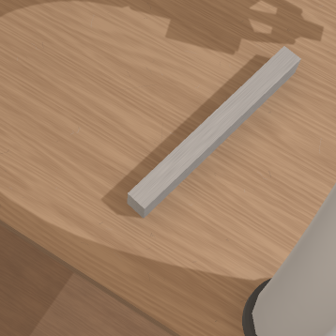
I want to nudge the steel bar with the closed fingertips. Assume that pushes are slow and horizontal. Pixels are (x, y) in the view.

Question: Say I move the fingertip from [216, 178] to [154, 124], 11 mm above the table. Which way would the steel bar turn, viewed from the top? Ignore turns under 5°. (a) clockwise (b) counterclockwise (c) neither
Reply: a
